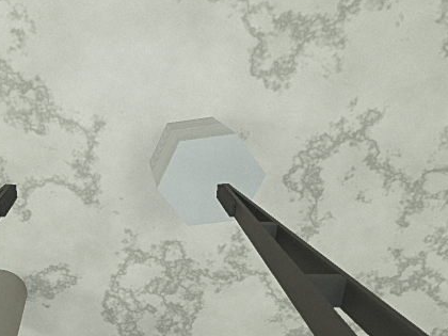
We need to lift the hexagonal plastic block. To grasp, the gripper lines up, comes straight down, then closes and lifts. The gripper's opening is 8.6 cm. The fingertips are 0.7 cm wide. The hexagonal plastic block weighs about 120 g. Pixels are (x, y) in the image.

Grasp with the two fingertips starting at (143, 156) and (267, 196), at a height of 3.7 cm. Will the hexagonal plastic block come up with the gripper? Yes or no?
Yes
